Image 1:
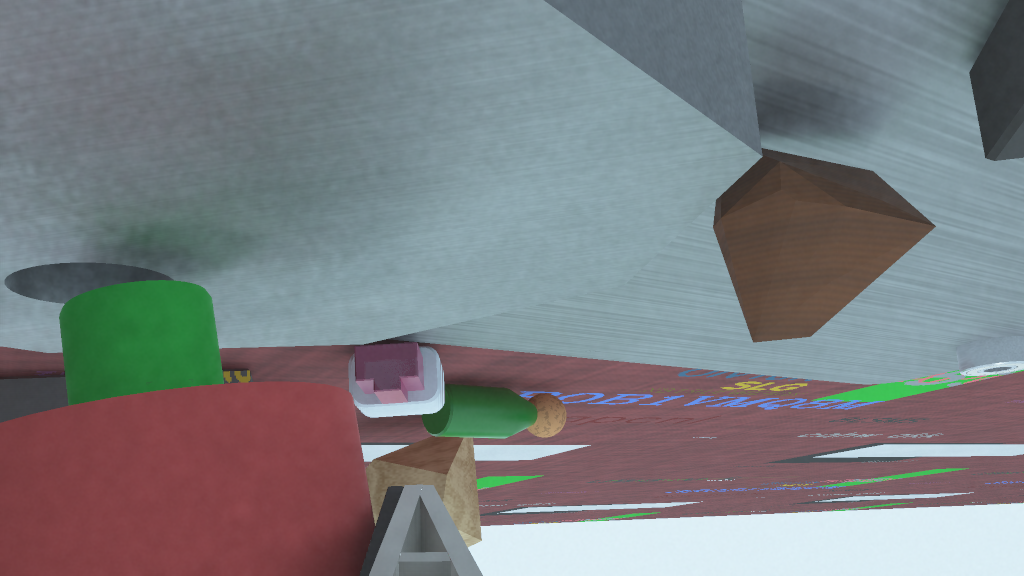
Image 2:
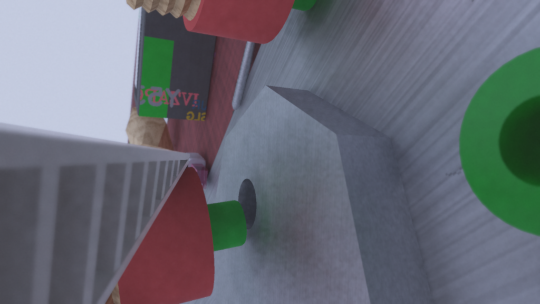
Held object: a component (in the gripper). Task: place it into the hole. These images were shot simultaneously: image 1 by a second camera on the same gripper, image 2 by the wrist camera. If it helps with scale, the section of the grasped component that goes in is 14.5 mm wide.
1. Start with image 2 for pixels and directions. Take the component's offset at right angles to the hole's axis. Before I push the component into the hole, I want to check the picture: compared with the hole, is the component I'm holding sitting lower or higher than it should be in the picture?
lower
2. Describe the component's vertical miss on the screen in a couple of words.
Too far down
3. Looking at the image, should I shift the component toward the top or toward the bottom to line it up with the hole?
Shift it toward the top of the image.
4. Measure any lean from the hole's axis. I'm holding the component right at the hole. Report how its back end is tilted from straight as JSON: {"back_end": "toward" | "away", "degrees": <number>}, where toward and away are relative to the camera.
{"back_end": "away", "degrees": 3}
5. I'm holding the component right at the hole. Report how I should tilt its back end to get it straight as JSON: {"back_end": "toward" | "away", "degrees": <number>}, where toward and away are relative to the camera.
{"back_end": "toward", "degrees": 3}
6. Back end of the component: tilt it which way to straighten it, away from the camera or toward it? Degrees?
Toward the camera, 3°
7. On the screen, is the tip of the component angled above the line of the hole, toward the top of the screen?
Yes
